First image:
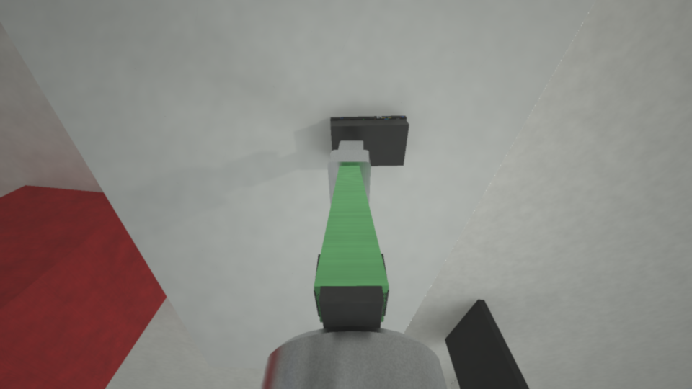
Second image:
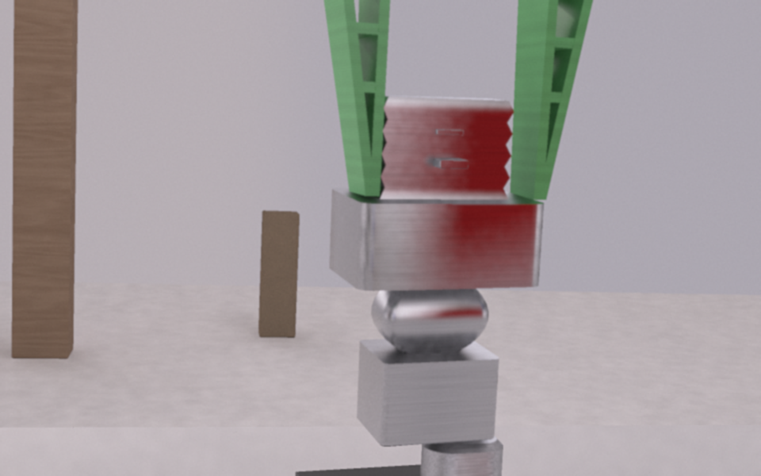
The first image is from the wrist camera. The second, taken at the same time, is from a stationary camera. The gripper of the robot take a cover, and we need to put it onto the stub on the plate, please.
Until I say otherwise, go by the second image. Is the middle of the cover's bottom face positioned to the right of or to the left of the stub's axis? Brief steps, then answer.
Leading end at (424, 427), stub at (463, 437)
Gap along the axis ≈ 2.3 mm
Pushed straight on, it lands at (423, 435)
Its miss has a component of 39.5 px to the left
Scale that way ≈ 3.44 px/mm
Offset = 39.5 / 3.44 = 11.5 mm
Final answer: Left
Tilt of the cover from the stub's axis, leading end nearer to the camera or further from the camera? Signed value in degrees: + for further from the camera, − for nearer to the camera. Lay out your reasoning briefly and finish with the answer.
If it were straight, the cover would be seen about 74° from end-on
It's seen about 71° from end-on
Its tail end leans 74 - 71 = 3° nearer to the camera, so its leading end points further from the camera
Final answer: 3
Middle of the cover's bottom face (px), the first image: (351, 155)
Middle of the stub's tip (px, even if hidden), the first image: (348, 163)
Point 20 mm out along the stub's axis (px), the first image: (348, 172)
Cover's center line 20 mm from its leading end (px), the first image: (351, 163)
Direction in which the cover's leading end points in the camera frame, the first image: [0.05, -0.57, 0.82]
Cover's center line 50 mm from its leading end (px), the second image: (432, 258)
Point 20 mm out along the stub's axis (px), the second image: (466, 370)
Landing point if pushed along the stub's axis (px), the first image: (351, 154)
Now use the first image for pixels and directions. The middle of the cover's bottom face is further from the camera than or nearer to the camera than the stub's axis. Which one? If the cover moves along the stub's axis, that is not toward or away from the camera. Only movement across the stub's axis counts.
Nearer
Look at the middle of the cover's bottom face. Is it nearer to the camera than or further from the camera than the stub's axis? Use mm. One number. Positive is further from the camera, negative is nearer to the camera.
-10.7
